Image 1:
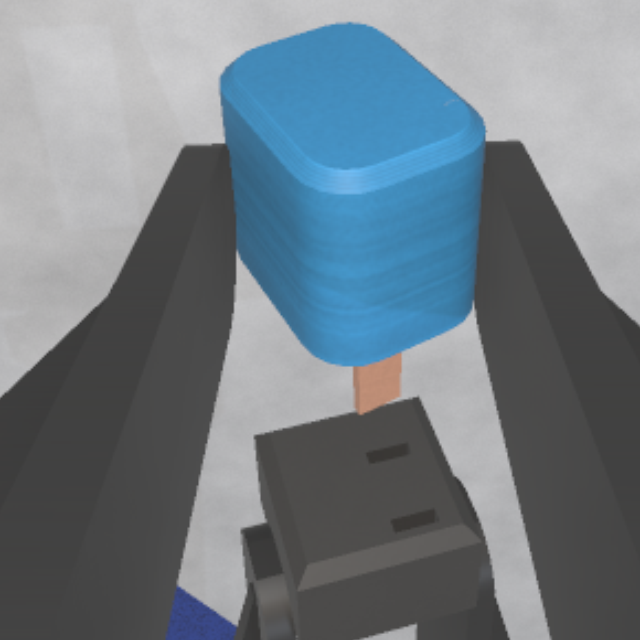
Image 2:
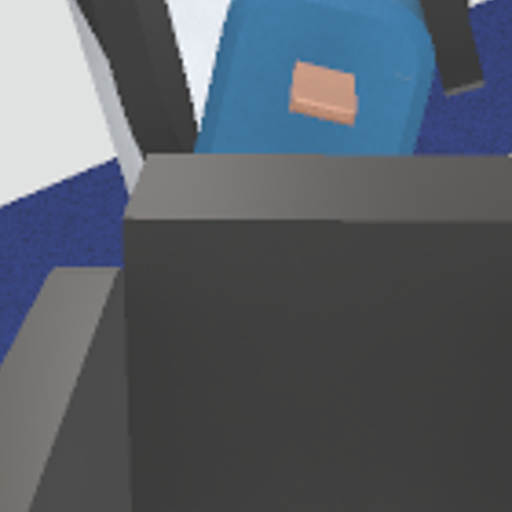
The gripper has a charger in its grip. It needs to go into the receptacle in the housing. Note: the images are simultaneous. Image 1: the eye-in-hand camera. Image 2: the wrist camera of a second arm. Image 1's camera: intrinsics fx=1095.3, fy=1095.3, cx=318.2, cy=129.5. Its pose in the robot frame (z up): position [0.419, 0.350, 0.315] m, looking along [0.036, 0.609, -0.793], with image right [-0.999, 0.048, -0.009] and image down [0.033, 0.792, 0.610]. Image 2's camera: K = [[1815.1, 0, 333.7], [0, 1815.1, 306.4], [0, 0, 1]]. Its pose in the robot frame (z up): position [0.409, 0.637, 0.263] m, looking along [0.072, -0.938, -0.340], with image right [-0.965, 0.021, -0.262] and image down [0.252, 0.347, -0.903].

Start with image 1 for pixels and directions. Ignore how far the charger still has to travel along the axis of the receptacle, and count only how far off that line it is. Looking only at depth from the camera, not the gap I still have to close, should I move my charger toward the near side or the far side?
Toward the far side.
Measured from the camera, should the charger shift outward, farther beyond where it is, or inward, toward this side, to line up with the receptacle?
Outward
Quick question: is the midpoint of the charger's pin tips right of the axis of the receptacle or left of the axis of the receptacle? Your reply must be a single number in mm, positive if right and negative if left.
-7
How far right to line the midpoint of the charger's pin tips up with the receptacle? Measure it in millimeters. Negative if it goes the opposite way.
7
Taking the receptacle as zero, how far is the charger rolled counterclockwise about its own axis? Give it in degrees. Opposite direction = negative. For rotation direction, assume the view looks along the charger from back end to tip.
13
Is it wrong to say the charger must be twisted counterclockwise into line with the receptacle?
Yes
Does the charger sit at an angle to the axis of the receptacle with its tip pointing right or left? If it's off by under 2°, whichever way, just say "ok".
ok
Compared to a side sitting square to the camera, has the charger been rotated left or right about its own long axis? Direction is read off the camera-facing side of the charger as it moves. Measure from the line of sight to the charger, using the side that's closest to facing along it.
Right
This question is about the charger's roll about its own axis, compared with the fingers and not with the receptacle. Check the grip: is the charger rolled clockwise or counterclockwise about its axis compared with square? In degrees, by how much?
Counterclockwise, 29°
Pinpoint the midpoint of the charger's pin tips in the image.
(353, 372)
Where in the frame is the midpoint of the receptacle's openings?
(401, 485)
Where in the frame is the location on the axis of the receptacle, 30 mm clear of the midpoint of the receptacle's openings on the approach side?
(404, 353)
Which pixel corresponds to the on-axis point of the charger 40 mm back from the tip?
(348, 137)
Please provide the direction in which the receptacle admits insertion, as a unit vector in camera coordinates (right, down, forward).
[0.03, 0.80, 0.59]
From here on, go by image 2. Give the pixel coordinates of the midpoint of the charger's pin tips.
(307, 174)
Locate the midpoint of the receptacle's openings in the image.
(394, 280)
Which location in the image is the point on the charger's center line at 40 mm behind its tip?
(311, 86)
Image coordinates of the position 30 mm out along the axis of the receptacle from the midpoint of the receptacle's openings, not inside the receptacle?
(385, 182)
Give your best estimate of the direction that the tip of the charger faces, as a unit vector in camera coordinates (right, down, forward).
[0.00, 0.33, -0.95]
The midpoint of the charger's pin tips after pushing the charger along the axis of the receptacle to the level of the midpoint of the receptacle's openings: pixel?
(301, 270)
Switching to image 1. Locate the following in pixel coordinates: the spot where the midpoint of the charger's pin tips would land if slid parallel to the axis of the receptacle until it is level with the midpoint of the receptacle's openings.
(356, 502)
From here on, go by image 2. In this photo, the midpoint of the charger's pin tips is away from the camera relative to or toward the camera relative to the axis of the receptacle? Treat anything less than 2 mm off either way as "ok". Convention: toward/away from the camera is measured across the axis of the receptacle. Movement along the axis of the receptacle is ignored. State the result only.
ok
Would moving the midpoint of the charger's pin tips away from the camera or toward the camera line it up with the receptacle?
Away
